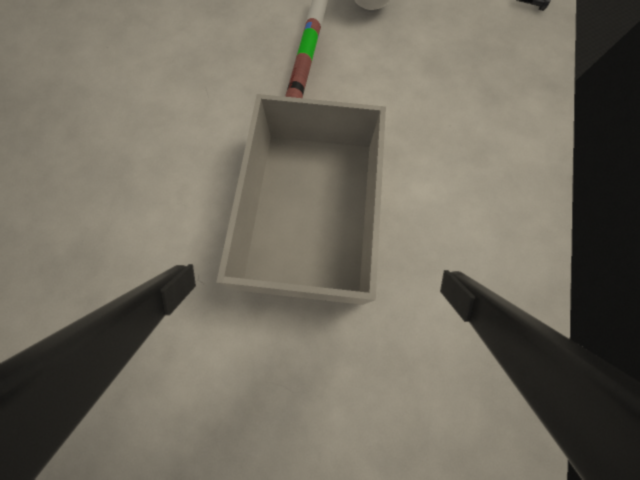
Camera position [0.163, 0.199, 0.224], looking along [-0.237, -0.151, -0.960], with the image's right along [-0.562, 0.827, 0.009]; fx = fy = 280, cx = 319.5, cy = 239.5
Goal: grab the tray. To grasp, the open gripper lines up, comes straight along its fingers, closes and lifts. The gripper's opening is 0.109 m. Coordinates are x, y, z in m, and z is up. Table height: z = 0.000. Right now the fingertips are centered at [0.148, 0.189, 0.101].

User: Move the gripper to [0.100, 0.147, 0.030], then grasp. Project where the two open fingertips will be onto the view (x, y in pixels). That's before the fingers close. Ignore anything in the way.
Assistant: [235, 206] and [381, 210]

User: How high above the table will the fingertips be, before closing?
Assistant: 0.030 m

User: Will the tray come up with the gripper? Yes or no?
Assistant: Yes
